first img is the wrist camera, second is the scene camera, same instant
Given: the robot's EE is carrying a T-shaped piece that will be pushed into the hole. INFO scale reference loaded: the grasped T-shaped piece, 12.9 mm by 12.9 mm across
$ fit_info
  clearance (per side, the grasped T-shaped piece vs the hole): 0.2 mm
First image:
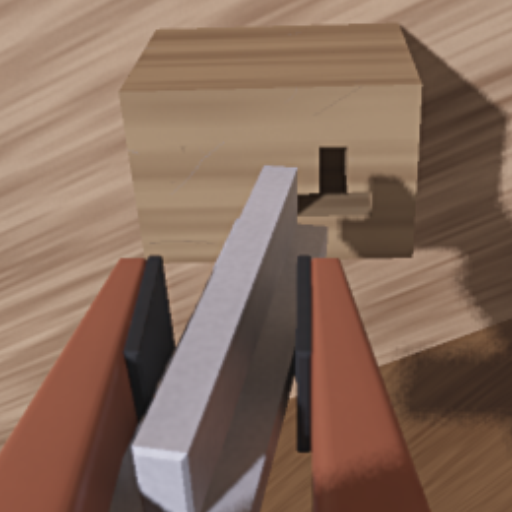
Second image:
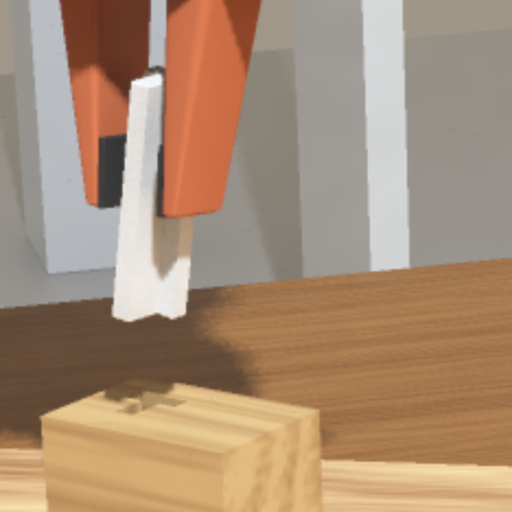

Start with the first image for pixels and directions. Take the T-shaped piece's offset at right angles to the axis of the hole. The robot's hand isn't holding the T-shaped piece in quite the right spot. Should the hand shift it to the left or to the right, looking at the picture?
It should shift it to the right.

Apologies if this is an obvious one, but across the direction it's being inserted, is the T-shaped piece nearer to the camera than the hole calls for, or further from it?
nearer

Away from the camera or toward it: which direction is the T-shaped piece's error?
Toward the camera.

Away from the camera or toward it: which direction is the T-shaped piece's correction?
Away from the camera.

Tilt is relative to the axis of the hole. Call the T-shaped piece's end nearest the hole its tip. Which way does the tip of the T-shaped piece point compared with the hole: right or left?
Right
